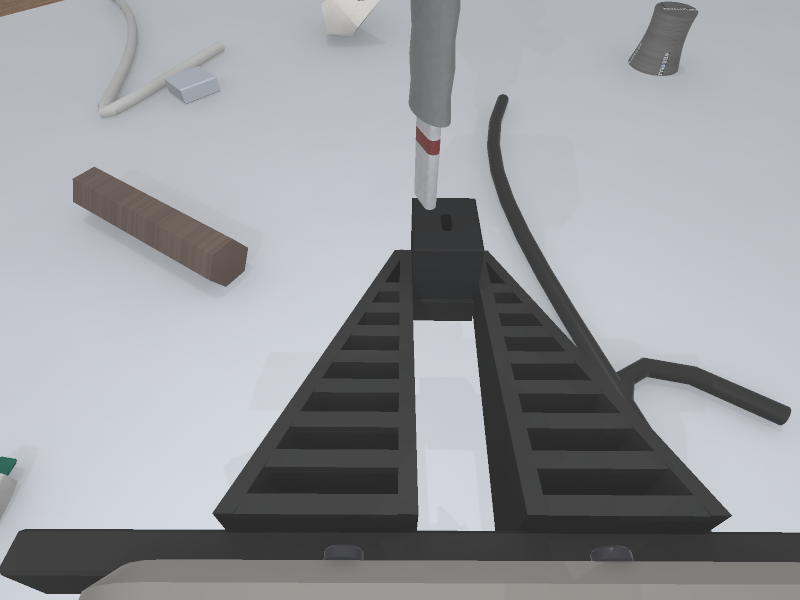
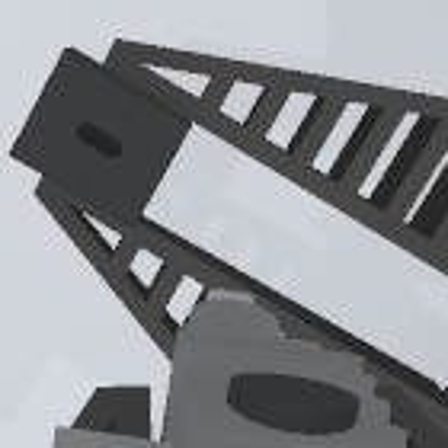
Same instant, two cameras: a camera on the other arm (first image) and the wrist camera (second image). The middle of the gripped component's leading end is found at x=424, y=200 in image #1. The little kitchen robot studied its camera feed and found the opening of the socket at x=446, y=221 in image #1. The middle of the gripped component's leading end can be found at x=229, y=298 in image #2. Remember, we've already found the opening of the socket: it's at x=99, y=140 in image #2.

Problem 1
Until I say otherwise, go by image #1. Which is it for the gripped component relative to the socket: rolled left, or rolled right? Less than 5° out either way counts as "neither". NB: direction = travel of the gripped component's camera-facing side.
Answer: right

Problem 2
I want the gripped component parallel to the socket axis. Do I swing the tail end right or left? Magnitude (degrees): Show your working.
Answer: Tip at x=424, y=200
20 mm back along its center line: x=431, y=61
If it were straight, that would be at x=432, y=62
The difference has a component of 1.1 px left
At about 8.18 px/mm, that's 1.1 / 8.18 = 0.1 mm
Its tail end leans asin(0.1 / 20) = 0° that way
=> 0°

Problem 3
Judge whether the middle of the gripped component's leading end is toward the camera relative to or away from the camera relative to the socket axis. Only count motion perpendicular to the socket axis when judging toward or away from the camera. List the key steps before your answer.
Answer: Tip at x=424, y=200, socket at x=446, y=221
Gap along the axis ≈ 21.1 mm
Pushed straight in, it lands at x=419, y=294
Its miss has a component of 73.6 px toward the camera
Scale that way ≈ 3.29 px/mm
Offset = 73.6 / 3.29 = 22.4 mm
=> toward

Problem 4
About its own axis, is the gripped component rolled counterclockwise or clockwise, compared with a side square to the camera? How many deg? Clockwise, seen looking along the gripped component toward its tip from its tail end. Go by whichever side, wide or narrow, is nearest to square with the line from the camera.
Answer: counterclockwise, 25°
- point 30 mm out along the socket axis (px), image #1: x=460, y=81
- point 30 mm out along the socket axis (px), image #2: x=90, y=159
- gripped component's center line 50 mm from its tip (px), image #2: x=248, y=396
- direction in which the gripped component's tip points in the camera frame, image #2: [0.05, -0.33, 0.94]
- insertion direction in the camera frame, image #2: [0.03, -0.34, 0.94]
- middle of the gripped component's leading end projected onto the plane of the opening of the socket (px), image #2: x=221, y=271
